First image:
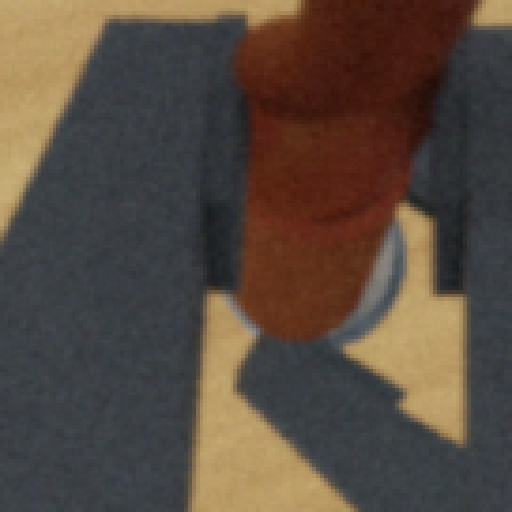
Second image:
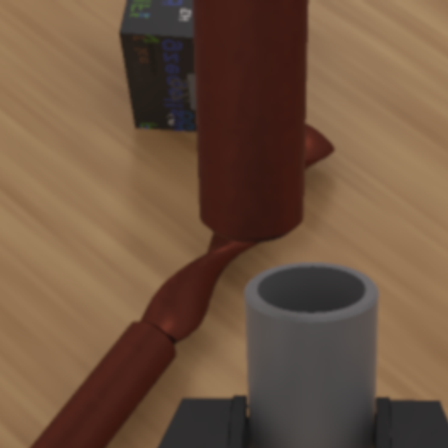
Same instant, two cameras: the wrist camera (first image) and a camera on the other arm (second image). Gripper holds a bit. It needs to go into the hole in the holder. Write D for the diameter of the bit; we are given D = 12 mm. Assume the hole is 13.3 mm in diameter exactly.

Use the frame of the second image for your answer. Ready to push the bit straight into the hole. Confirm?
Not yet. Tilt the bit's rear end 2.7° further from the camera, pivoting on its leading end. Shift the bit 7.0 mm to the right and 3.1 mm further from the camera. Then guide it straight in.
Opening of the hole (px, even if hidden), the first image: [305, 204]
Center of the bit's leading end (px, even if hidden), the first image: [297, 272]
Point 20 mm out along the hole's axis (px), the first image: [300, 163]
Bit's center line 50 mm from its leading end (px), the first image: [319, 165]
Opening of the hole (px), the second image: [311, 288]
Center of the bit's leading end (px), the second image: [251, 224]
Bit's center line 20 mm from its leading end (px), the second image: [250, 52]
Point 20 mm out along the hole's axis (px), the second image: [311, 129]
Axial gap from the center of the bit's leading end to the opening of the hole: 9.7 mm
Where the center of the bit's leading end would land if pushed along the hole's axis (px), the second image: [254, 300]
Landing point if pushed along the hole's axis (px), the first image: [299, 288]
